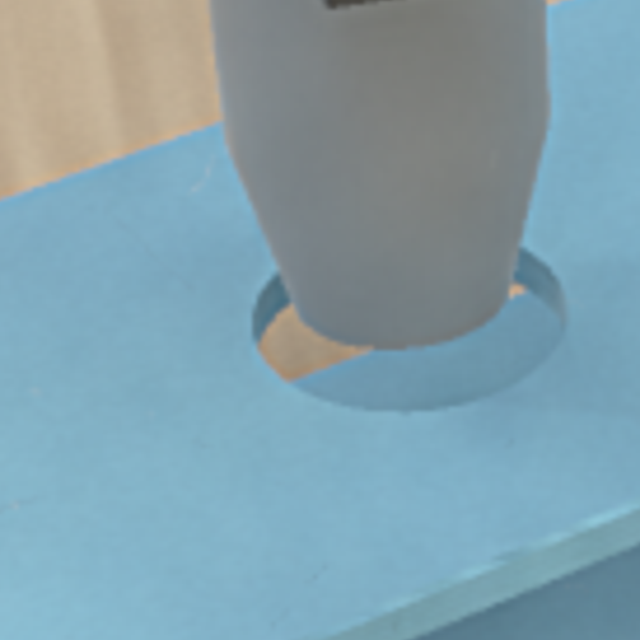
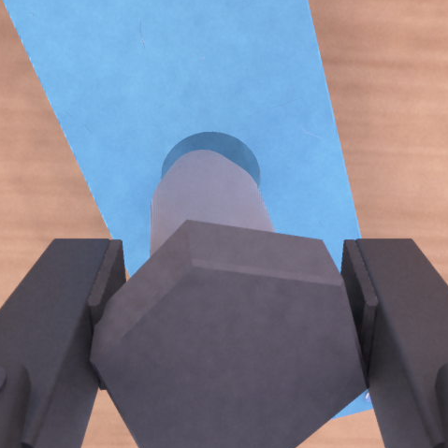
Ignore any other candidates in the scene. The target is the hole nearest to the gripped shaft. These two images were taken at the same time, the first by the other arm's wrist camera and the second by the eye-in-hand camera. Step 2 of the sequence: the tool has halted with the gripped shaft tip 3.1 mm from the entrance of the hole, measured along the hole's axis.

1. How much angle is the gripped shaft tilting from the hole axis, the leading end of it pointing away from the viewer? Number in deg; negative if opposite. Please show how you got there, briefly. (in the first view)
If it were straight, the gripped shaft would be seen about 55° from end-on
It's seen about 59° from end-on
Its back end leans 59 - 55 = 4° away from the viewer, so its leading end points toward the viewer
So: -4

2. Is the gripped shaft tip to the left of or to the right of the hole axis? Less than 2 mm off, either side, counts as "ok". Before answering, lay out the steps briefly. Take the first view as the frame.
Leading end at [401, 290], hole at [409, 315]
Gap along the axis ≈ 3.1 mm
Pushed straight in, it lands at [404, 333]
Its miss has a component of 6.8 px to the left
Scale that way ≈ 16.45 px/mm
Offset = 6.8 / 16.45 = 0.4 mm
So: ok

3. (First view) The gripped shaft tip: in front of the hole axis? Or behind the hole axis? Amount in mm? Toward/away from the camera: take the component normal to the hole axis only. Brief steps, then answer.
The first view: leading end at [401, 290], hole at [409, 315]
The second view: leading end at [201, 182], hole at [210, 179]
Let g be the gap along the axis, d the offset away from the first view's camera, and s the offset to the right in the first view
s ≈ -0.4 mm
In the first view it looks 1.5 mm out along the axis: 0.81 g + 0.59 d = 1.5
In the second view it looks -1.7 mm across the axis (right is positive): 0.98 d - 0.21 s = -1.7
Solving: g = 3.2 mm, d = -1.8 mm
So: in front, 1.8 mm

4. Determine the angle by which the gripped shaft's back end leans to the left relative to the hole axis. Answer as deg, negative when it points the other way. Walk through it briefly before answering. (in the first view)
Leading end at [401, 290]
10 mm back along its center line: [388, 141]
If it were straight, that would be at [391, 147]
The difference has a component of 2.3 px to the left
At about 17.22 px/mm, that's 2.3 / 17.22 = 0.1 mm
Its back end leans asin(0.1 / 10) = 1° that way, so its leading end points to the right
So: 1
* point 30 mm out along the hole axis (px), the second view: [214, 262]
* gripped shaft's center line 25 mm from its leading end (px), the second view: [214, 251]
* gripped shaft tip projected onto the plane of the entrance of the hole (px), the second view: [201, 175]

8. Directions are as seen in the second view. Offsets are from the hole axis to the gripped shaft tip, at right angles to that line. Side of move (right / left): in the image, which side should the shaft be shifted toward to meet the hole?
Right

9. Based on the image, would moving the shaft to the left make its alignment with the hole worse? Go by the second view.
Yes
